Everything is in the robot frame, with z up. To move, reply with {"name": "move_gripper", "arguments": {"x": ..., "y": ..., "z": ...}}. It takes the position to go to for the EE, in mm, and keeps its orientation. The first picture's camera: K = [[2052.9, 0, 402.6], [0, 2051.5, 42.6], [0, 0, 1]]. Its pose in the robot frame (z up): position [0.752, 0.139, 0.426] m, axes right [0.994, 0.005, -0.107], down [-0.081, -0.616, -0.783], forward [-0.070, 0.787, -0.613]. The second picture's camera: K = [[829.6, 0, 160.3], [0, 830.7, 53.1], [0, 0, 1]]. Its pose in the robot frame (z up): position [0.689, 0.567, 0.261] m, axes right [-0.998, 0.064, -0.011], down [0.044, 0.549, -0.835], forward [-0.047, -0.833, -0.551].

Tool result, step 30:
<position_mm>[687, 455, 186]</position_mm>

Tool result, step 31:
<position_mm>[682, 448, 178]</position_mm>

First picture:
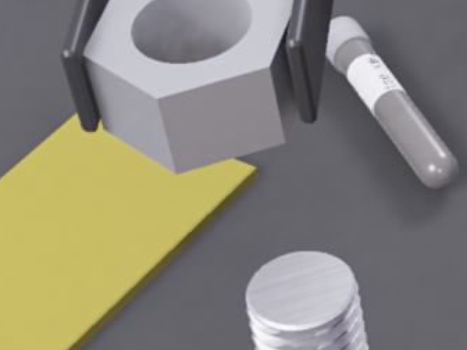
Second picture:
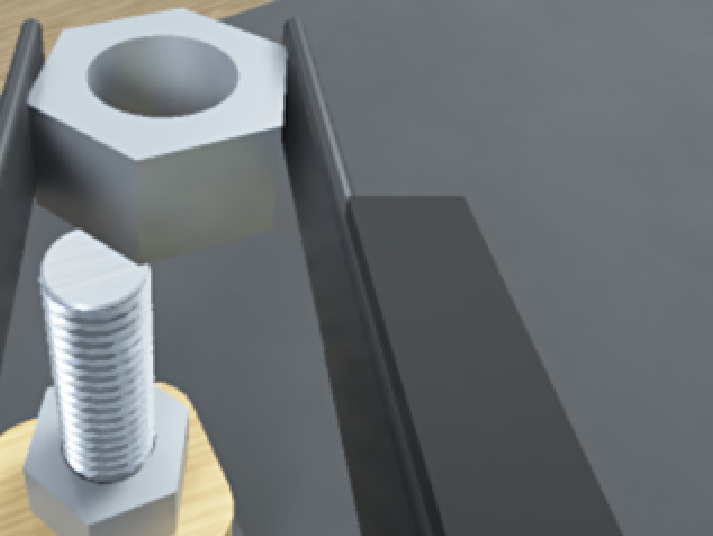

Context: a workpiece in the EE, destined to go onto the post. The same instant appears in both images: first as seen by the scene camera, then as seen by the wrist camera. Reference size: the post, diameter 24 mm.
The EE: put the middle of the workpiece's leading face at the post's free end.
{"name": "move_gripper", "arguments": {"x": 696, "y": 432, "z": 139}}
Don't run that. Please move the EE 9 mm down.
{"name": "move_gripper", "arguments": {"x": 682, "y": 448, "z": 169}}
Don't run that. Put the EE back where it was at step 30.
{"name": "move_gripper", "arguments": {"x": 687, "y": 455, "z": 186}}
